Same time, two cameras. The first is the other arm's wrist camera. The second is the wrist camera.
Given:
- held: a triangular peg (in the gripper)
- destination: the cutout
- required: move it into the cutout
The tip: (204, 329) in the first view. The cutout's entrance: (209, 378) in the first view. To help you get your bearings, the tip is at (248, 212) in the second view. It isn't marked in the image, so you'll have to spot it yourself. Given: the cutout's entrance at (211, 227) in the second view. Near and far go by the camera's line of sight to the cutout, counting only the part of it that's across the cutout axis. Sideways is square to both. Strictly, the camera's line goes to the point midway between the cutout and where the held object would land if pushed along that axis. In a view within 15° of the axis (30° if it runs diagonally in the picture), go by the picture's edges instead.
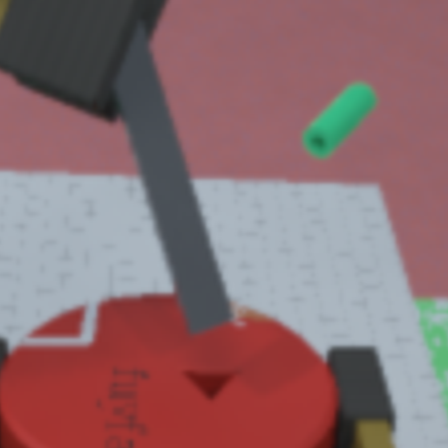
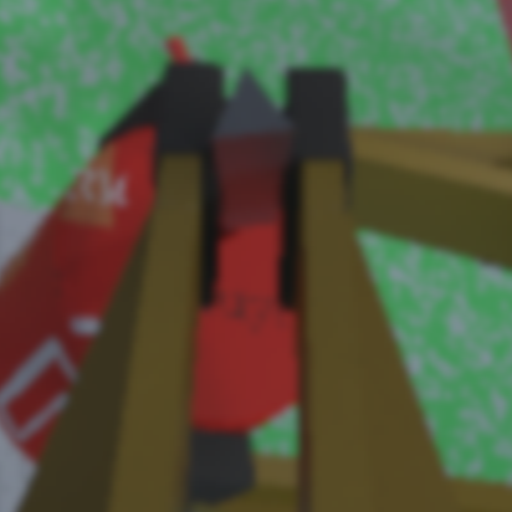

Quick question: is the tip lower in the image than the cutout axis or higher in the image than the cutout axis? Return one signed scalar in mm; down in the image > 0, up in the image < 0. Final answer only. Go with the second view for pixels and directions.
2.1
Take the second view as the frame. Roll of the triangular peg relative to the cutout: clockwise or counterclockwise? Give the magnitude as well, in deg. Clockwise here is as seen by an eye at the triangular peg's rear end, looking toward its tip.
21° clockwise
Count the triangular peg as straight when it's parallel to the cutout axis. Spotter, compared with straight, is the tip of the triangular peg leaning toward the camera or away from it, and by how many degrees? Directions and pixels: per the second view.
Away from the camera, 32°
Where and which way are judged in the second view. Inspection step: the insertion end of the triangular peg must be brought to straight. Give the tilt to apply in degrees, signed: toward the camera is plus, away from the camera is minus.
32°
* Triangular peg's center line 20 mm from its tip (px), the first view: (160, 187)
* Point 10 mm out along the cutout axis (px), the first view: (212, 316)
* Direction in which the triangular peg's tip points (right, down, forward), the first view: [0.30, 0.95, -0.06]
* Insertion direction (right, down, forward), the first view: [0.00, 0.91, 0.41]
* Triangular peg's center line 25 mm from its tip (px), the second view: (249, 189)
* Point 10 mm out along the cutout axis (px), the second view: (239, 201)
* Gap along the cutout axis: 9.1 mm
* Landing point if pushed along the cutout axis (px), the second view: (222, 235)
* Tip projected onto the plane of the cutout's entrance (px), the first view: (202, 386)
